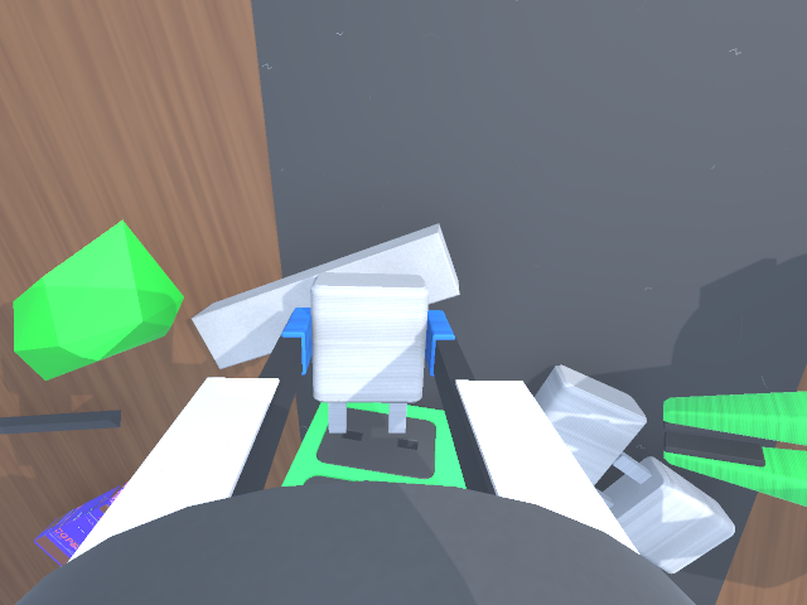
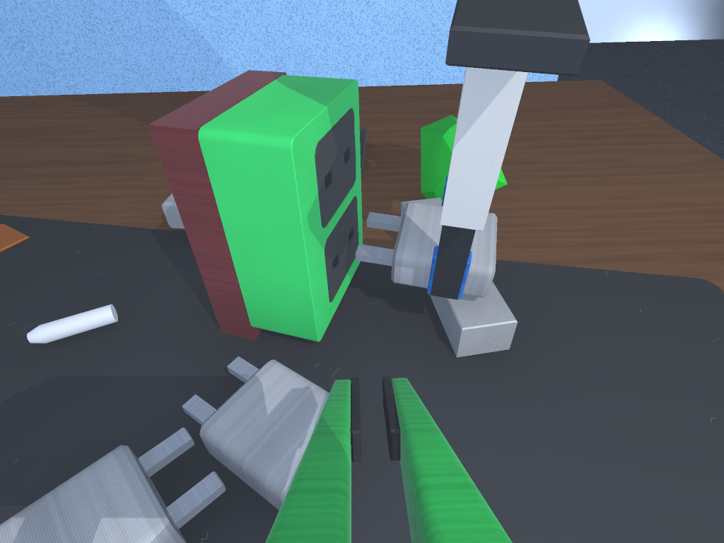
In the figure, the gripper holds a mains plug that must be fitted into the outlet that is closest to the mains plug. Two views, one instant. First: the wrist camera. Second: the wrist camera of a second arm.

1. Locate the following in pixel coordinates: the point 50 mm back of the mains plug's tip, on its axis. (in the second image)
(472, 251)
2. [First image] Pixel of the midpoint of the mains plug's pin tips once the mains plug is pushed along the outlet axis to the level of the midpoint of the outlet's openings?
(365, 446)
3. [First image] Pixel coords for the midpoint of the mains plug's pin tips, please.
(367, 430)
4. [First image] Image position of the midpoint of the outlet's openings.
(379, 439)
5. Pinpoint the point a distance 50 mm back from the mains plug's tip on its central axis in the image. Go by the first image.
(369, 304)
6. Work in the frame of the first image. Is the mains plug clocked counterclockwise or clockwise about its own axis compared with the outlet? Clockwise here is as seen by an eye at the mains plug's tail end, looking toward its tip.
Counterclockwise
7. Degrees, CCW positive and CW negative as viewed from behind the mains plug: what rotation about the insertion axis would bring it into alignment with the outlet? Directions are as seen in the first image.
-8.7°
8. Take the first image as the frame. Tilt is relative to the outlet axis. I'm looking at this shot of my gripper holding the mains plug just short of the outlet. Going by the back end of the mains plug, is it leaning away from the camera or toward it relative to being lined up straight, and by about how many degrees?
Away from the camera, 3.1°
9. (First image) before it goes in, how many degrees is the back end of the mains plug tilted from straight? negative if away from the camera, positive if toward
-3.1°
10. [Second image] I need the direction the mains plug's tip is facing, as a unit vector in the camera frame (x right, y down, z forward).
[-0.97, -0.16, 0.16]
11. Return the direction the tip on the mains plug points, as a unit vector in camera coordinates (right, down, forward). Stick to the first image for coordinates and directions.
[-0.04, 0.95, 0.32]
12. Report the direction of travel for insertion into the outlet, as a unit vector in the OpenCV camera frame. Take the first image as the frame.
[-0.11, 0.92, 0.37]
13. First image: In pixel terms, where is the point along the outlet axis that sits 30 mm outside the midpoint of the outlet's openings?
(387, 373)
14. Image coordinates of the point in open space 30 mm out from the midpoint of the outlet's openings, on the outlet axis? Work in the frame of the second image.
(407, 258)
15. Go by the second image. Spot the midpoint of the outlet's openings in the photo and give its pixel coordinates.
(343, 248)
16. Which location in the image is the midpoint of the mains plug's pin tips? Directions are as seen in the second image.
(362, 235)
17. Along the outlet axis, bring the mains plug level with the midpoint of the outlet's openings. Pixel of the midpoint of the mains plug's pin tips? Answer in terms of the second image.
(346, 232)
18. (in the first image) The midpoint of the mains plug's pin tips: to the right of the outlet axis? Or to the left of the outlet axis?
Left
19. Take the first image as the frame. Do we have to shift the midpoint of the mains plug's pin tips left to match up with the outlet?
No
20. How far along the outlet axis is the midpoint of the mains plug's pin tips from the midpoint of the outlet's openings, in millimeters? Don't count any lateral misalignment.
7.6 mm
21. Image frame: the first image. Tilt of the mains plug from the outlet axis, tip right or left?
Right
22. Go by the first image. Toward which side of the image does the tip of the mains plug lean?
Right
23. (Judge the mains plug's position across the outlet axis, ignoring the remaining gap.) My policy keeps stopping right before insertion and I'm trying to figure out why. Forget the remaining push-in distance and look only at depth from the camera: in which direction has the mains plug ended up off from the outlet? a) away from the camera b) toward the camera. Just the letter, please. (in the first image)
b
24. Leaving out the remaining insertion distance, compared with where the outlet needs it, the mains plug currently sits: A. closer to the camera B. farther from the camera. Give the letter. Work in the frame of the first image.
A
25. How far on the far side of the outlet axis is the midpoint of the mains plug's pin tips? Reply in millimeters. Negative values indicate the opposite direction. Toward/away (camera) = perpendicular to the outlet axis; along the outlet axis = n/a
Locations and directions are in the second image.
0.2
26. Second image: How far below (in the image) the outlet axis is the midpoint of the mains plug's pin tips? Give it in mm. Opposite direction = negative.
-7.4
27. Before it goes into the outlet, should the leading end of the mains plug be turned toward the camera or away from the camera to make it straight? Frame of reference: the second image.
away
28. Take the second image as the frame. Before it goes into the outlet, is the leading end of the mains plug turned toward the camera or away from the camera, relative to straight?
toward
